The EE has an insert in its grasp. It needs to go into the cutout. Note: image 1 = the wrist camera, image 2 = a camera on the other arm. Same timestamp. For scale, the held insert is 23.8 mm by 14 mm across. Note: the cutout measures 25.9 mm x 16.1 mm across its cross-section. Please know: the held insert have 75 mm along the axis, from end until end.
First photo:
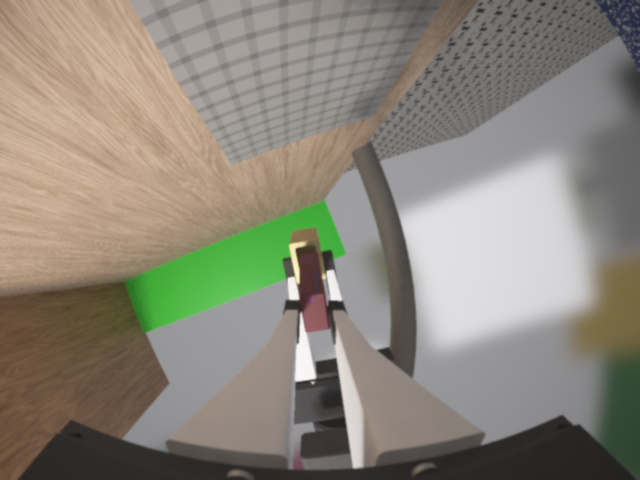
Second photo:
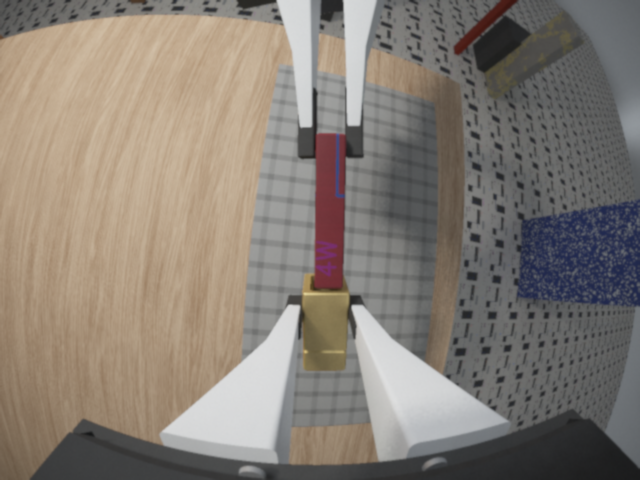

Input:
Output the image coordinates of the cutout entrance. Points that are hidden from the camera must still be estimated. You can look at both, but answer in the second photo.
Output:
(325, 282)
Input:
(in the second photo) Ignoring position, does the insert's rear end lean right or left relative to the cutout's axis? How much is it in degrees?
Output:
0 deg
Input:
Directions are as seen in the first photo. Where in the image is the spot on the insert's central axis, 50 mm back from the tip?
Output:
(313, 294)
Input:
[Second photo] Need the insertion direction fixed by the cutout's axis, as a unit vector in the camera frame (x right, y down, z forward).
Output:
[-0.01, 0.98, 0.18]
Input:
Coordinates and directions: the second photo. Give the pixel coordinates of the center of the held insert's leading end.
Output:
(328, 281)
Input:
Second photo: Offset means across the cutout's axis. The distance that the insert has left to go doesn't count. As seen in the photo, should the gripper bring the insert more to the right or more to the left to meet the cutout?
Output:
It should bring it more to the left.
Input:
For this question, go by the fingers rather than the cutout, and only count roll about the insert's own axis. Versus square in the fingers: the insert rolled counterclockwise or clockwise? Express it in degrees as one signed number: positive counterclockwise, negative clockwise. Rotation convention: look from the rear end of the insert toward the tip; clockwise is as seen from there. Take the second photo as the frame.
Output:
10
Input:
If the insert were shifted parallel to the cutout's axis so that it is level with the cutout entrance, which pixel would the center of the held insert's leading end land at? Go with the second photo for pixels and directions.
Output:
(328, 285)
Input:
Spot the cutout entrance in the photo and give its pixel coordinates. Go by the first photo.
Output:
(307, 261)
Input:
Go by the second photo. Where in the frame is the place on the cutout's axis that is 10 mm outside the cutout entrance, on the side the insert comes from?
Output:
(325, 264)
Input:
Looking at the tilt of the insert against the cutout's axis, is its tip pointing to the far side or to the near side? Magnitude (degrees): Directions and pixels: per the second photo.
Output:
0 deg
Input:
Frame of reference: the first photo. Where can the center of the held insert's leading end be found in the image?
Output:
(310, 267)
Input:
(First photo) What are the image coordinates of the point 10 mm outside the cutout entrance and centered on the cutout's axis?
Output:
(308, 266)
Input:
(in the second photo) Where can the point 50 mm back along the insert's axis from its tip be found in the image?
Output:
(330, 185)
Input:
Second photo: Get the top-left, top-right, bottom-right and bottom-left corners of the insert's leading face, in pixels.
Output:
(317, 275), (338, 275), (340, 289), (316, 288)
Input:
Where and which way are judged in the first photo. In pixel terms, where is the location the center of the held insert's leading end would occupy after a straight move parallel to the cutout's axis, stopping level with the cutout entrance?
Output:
(310, 266)
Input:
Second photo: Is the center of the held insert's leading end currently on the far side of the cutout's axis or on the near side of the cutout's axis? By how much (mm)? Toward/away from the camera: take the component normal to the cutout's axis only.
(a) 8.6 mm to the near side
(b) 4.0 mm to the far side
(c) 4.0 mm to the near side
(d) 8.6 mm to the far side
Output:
c
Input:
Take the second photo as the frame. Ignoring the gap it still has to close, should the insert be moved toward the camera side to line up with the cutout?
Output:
No
